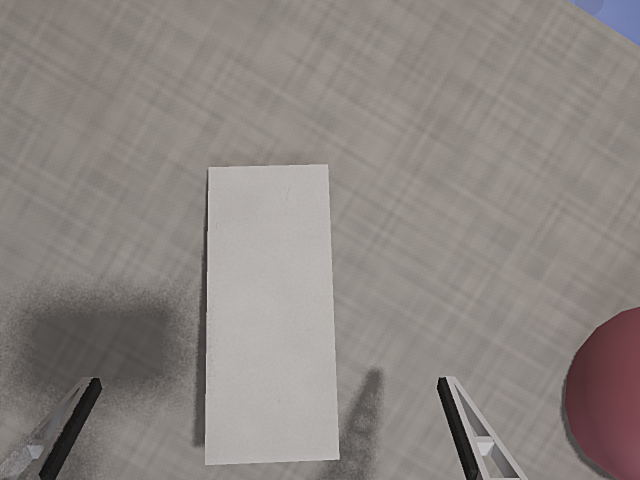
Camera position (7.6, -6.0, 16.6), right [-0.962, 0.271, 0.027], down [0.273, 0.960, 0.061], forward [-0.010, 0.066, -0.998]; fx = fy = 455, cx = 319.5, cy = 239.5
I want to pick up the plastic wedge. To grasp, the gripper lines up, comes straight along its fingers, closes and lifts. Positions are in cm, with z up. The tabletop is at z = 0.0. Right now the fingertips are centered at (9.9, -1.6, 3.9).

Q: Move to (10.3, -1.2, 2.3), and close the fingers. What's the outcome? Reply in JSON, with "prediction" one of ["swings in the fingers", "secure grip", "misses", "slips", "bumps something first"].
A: {"prediction": "misses"}

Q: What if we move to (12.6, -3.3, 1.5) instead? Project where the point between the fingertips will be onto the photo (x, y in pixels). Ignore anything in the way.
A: (186, 328)
